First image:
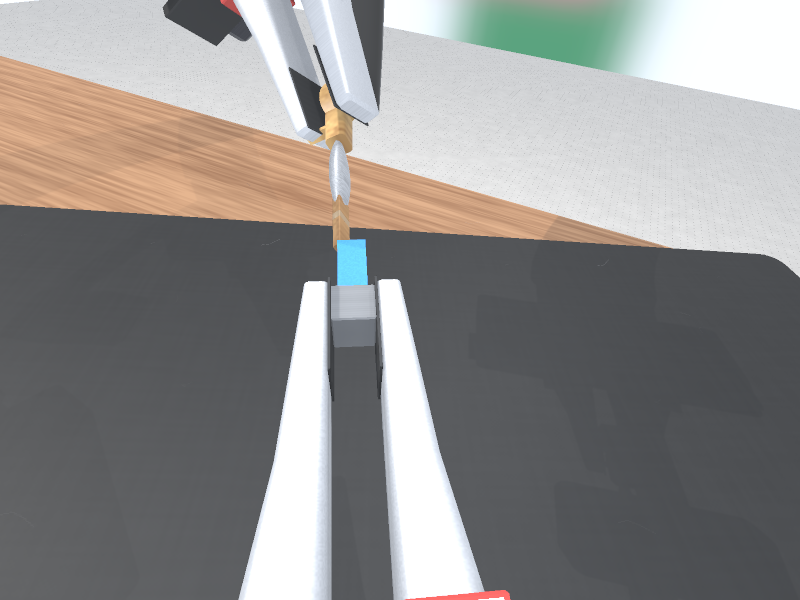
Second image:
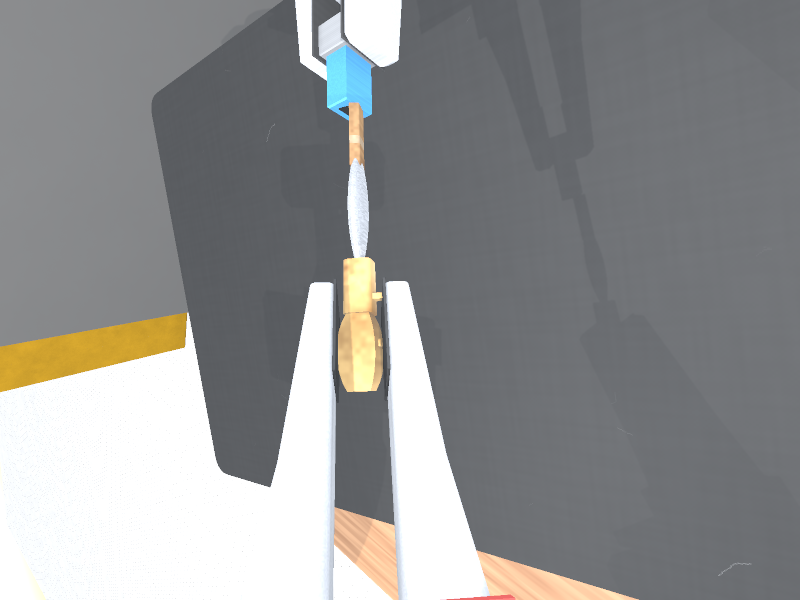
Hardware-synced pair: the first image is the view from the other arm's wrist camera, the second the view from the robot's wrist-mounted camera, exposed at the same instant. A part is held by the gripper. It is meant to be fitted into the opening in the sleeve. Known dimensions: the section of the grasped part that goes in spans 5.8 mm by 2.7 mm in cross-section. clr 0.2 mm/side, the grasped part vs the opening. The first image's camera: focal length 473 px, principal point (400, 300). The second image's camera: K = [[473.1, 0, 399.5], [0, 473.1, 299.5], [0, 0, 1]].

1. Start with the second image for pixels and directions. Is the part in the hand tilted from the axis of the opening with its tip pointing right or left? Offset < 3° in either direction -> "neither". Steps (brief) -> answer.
Tip at (356, 107)
50 mm back along its center line: (360, 290)
If it were straight, that would be at (360, 290)
The difference has a component of 0.0 px left
At about 4.02 px/mm, that's 0.0 / 4.02 = 0.0 mm
Its tail end leans asin(0.0 / 50) = 0° that way
=> neither

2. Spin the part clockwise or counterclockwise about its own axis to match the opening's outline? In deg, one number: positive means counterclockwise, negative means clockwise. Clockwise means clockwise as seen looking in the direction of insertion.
+26

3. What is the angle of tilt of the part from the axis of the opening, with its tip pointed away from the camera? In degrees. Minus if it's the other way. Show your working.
If it were straight, the part would be seen about 58° from end-on
It's seen about 57° from end-on
Its tail end leans 58 - 57 = 1° toward the camera, so its tip points away from the camera
=> +1

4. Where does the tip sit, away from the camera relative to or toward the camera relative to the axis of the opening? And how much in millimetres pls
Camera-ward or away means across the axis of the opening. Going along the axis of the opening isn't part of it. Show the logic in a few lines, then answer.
The second image: tip at (356, 107), opening at (350, 111)
The first image: tip at (341, 250), opening at (351, 251)
Let g be the gap along the axis, d the offset away from the second image's camera, and s the offset to the right in the second image
s ≈ 1.7 mm
In the second image it looks -1.1 mm out along the axis: 0.85 g + 0.53 d = -1.1
In the first image it looks 0.4 mm out along the axis: 0.77 g - 0.48 d - 0.43 s = 0.4
Solving: g = 0.1 mm, d = -2.2 mm
=> 2.2 mm toward
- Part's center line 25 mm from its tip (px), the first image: (339, 184)
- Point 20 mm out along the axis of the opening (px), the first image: (349, 198)
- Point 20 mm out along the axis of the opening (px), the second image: (351, 180)
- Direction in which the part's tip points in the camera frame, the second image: [-0.03, -0.98, 0.18]
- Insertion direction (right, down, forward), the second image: [-0.03, -0.98, 0.18]
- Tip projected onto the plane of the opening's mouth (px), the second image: (356, 107)
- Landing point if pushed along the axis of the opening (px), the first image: (341, 250)

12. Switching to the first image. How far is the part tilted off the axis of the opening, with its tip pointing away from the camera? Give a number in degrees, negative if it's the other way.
0
